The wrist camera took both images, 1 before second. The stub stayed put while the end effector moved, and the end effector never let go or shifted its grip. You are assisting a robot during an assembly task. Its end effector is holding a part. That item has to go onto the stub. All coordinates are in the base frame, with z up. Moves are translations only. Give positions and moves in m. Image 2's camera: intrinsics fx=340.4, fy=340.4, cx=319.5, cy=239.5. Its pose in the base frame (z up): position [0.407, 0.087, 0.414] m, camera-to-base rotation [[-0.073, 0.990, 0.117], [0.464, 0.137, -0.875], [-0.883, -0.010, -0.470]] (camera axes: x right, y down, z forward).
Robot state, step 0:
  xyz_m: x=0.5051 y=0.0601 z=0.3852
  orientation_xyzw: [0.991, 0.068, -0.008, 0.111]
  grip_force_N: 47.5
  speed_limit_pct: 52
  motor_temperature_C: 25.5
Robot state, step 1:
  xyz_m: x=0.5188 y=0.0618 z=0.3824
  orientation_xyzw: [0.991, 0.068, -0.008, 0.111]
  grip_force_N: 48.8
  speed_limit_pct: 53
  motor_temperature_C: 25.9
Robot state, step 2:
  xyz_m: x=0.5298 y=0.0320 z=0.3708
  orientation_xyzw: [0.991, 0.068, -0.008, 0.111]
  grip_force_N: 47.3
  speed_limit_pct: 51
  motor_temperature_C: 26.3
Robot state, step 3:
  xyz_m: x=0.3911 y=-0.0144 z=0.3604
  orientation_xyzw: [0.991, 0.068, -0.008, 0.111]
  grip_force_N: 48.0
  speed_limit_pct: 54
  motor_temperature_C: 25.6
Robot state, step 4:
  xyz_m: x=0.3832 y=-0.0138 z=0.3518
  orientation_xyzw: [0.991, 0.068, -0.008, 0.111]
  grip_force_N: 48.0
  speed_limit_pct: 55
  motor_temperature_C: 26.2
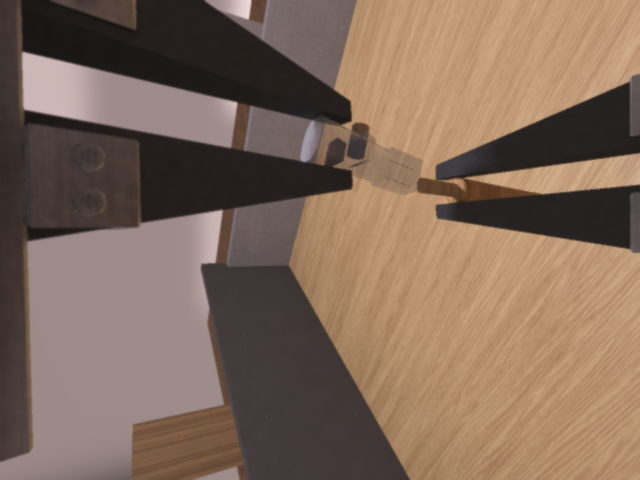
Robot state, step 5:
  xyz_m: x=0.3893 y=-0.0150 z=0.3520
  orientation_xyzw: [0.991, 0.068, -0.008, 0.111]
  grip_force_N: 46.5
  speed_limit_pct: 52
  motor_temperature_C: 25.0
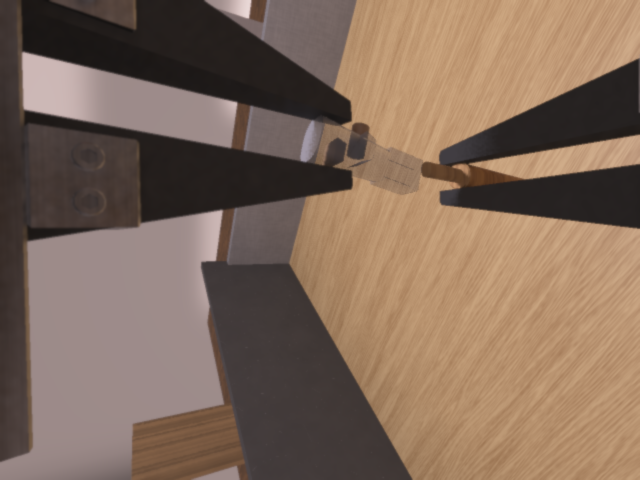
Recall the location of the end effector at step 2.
x=0.5298 y=0.0320 z=0.3708

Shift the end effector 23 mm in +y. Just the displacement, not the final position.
x=0.0000 y=0.0230 z=0.0000

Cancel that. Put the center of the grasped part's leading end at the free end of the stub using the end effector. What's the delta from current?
x=-0.0038 y=0.0010 z=-0.0058
